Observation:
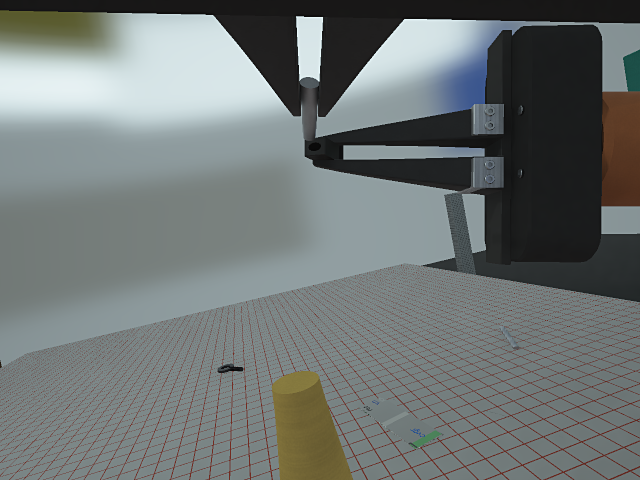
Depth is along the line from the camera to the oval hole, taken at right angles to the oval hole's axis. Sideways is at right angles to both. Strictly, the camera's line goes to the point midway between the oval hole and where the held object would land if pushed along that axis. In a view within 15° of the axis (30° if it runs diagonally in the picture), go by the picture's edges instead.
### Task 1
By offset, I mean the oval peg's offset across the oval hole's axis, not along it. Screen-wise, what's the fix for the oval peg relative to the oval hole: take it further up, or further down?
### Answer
Take it further down on the screen.
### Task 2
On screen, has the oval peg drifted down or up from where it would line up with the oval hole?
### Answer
Up
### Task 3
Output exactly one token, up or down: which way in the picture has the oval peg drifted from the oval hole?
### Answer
up
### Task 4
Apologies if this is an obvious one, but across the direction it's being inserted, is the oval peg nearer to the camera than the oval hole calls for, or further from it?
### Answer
further
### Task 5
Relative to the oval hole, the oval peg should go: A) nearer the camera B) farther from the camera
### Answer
A
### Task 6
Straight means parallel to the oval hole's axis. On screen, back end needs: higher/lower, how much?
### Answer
Lower, 13°
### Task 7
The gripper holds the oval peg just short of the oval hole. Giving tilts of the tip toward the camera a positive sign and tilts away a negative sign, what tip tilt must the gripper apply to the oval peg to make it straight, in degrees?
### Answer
+23°
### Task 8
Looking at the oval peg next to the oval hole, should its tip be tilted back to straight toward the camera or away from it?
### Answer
Its tip should be tilted back toward the camera.
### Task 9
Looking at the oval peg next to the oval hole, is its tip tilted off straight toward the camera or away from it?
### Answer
Its tip is tilted off away from the camera.
